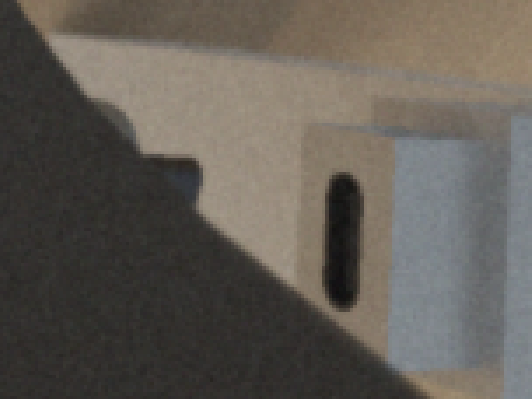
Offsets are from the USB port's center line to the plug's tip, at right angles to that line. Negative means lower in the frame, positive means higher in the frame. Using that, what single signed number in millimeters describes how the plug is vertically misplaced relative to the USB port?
+1.5 mm
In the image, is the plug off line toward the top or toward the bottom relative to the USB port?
Toward the top
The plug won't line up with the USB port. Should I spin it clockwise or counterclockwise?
Spin it 13.4° counterclockwise.
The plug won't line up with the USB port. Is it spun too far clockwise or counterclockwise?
It's spun 13.4° too far clockwise.
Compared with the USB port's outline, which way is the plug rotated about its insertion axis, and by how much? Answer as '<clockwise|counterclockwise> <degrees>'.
clockwise 13.4
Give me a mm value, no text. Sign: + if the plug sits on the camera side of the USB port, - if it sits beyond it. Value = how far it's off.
-1.1
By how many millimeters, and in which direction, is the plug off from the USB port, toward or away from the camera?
1.1 mm away from the camera
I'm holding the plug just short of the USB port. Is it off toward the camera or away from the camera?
It's off away from the camera.
